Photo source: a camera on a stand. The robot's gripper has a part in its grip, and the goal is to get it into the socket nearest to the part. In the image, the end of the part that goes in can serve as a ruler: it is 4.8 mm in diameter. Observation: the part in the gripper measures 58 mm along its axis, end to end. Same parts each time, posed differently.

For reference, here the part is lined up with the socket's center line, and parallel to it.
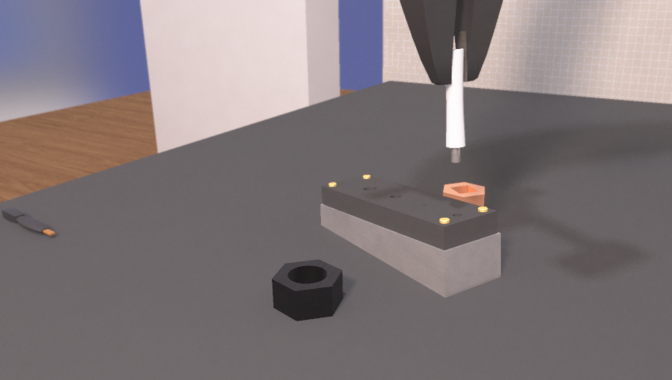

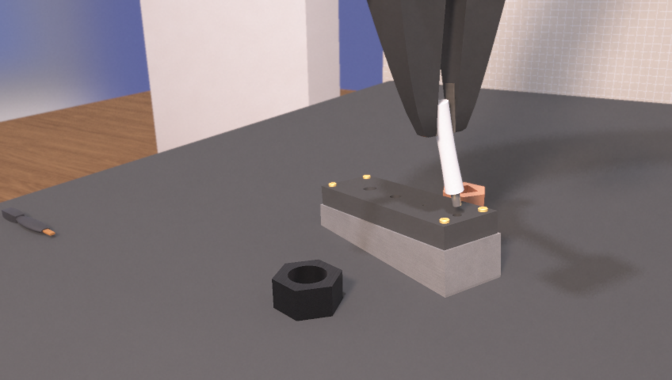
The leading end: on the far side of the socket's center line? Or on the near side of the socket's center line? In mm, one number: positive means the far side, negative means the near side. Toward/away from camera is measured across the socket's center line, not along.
+1.3

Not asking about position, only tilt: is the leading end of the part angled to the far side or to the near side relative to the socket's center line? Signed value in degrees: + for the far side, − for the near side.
+8
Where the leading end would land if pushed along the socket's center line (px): (457, 214)
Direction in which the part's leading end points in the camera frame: [0.23, 0.90, 0.36]

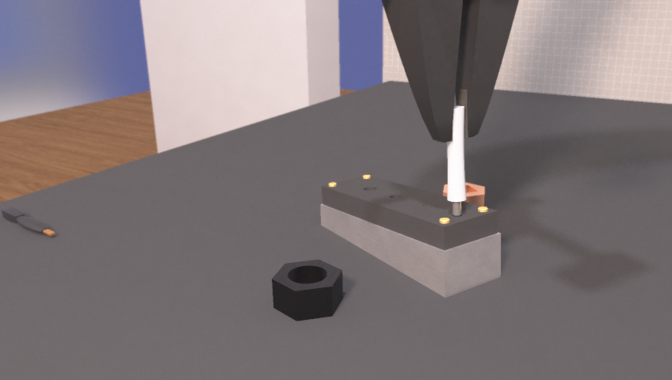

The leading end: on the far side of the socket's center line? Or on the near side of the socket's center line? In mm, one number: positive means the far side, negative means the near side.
0.0

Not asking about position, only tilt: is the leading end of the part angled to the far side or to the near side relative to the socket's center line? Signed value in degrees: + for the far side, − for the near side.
0
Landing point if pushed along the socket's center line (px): (457, 215)
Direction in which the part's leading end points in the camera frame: [0.07, 0.96, 0.25]

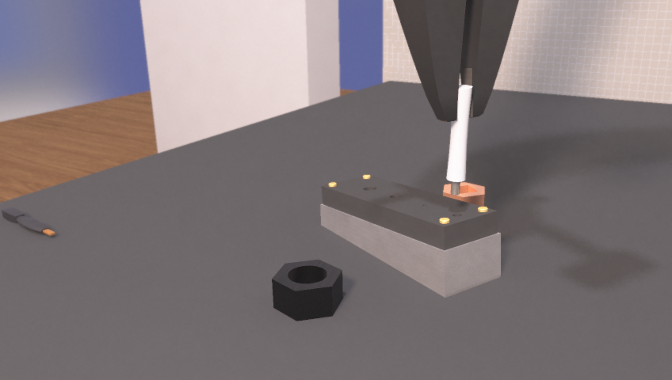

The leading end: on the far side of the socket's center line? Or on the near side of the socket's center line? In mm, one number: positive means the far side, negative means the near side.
+0.9

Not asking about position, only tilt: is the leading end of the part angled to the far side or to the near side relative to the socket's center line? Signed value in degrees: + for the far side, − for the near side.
+5
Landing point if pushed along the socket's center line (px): (455, 214)
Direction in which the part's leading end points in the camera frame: [0.00, 0.93, 0.36]

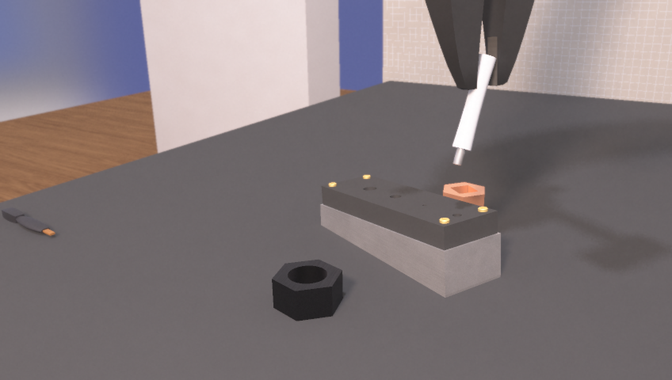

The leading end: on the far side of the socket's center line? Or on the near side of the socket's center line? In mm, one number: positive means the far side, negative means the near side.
-1.2

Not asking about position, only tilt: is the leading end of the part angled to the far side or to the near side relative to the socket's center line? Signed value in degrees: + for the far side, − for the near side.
-15
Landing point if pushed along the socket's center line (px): (458, 215)
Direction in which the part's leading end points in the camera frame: [-0.25, 0.97, 0.06]

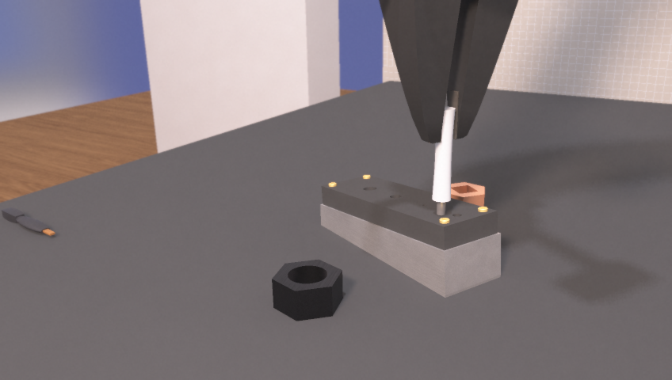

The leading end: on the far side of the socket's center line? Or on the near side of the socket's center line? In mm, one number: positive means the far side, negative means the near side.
+0.6

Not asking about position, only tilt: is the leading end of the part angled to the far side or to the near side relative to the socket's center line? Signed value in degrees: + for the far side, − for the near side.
+3
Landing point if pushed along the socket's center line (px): (440, 215)
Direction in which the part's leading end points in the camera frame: [0.01, 0.95, 0.32]

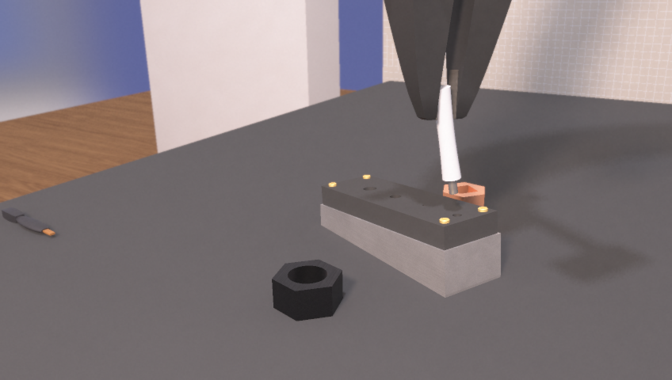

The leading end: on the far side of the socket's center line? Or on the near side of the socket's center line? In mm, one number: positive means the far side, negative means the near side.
+3.4

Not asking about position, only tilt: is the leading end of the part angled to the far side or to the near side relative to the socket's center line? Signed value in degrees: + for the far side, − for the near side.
+5
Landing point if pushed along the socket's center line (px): (454, 213)
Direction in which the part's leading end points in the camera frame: [0.17, 0.93, 0.31]
